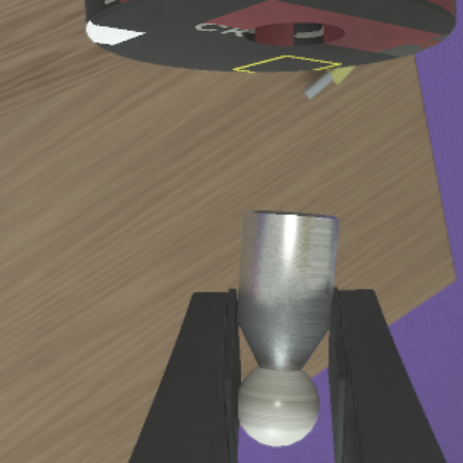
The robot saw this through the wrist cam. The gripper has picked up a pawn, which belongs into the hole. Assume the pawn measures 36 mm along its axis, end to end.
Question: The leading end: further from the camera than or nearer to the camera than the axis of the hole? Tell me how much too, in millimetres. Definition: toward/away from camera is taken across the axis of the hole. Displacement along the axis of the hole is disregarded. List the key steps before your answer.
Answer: Leading end at (291, 213), hole at (294, 34)
Gap along the axis ≈ 25.8 mm
Pushed straight in, it lands at (288, 37)
Its miss has a component of 2.1 px further from the camera
Scale that way ≈ 1.56 px/mm
Offset = 2.1 / 1.56 = 1.3 mm
Answer: 1.3 mm further
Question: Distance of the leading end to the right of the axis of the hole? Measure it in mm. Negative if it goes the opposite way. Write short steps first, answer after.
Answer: Leading end at (291, 213), hole at (294, 34)
Gap along the axis ≈ 25.8 mm
Pushed straight in, it lands at (288, 37)
Its miss has a component of 6.1 px to the left
Scale that way ≈ 6.8 px/mm
Offset = 6.1 / 6.8 = 0.9 mm
Answer: -0.9
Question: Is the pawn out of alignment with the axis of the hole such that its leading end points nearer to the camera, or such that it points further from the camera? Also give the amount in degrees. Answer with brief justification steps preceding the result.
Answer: If it were straight, the pawn would be seen about 89° from end-on
It's seen about 88° from end-on
Its tail end leans 89 - 88 = 1° nearer to the camera, so its leading end points further from the camera
Answer: 1 degree further
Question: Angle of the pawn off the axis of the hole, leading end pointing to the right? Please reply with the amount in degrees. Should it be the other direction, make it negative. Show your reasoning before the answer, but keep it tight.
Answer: Leading end at (291, 213)
30 mm back along its center line: (277, 407)
If it were straight, that would be at (294, 407)
The difference has a component of 17.0 px to the left
At about 6.39 px/mm, that's 17.0 / 6.39 = 2.7 mm
Its tail end leans asin(2.7 / 30) = 5° that way, so its leading end points to the right
Answer: 5
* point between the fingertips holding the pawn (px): (284, 331)
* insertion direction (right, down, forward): [-0.02, -0.99, -0.14]
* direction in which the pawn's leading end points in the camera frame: [0.07, -0.99, -0.13]
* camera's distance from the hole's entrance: 13.5 cm
